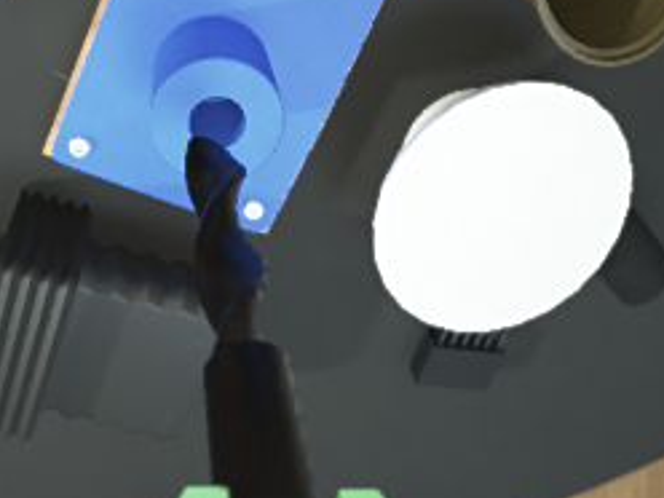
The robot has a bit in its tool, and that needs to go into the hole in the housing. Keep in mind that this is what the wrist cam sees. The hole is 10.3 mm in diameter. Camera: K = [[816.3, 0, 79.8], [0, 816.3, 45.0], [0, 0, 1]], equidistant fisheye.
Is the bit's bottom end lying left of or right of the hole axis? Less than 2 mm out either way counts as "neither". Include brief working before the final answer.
Leading end at x=212, y=154, hole at x=217, y=123
Gap along the axis ≈ 11.8 mm
Pushed straight in, it lands at x=210, y=125
Its miss has a component of 7.2 px left
Scale that way ≈ 5.64 px/mm
Offset = 7.2 / 5.64 = 1.3 mm
Final answer: neither

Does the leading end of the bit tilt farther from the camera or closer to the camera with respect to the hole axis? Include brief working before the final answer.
If it were straight, the bit would be seen about 26° from end-on
It's seen about 30° from end-on
Its back end leans 30 - 26 = 4° farther from the camera, so its leading end points closer to the camera
Final answer: closer

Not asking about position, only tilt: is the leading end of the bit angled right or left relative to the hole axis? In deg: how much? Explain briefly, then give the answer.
Leading end at x=212, y=154
50 mm back along its center line: x=246, y=372
If it were straight, that would be at x=226, y=351
The difference has a component of 19.4 px right
At about 8.98 px/mm, that's 19.4 / 8.98 = 2.2 mm
Its back end leans asin(2.2 / 50) = 3° that way, so its leading end points left
Final answer: 3 deg left
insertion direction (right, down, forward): [0.11, -0.31, 0.94]
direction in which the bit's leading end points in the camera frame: [0.06, -0.38, 0.92]
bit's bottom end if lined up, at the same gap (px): x=220, y=152
